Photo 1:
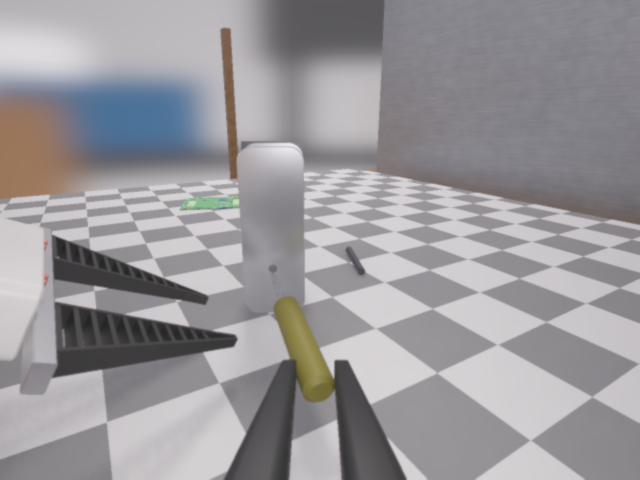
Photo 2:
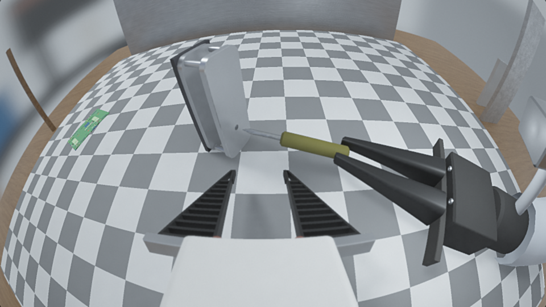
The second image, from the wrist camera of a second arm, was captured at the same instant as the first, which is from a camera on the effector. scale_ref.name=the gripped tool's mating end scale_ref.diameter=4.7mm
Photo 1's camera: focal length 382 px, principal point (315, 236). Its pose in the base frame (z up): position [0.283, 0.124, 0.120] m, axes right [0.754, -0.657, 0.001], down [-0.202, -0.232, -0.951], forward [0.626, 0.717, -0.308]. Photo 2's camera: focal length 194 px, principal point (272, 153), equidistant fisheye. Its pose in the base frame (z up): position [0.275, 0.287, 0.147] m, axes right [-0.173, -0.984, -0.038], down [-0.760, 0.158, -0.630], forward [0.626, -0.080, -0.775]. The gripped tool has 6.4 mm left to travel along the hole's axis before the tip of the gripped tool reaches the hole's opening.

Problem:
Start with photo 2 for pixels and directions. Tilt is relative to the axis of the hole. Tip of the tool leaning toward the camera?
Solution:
Yes
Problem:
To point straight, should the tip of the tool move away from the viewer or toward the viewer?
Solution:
away
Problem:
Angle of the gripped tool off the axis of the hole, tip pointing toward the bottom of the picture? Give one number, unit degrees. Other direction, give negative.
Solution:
7
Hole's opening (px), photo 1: (272, 268)
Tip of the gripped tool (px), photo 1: (272, 272)
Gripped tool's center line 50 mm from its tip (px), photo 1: (292, 323)
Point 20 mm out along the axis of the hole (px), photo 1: (271, 282)
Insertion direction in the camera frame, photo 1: [-0.06, -0.31, 0.95]
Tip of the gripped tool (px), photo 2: (242, 129)
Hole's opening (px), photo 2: (236, 127)
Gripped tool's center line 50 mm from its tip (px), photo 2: (298, 142)
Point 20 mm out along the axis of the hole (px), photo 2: (255, 134)
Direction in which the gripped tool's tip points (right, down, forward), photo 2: [-0.97, -0.23, 0.10]
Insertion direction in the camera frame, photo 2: [-0.88, -0.34, 0.32]
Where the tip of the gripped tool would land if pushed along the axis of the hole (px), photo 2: (236, 127)
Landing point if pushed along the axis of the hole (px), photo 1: (272, 268)
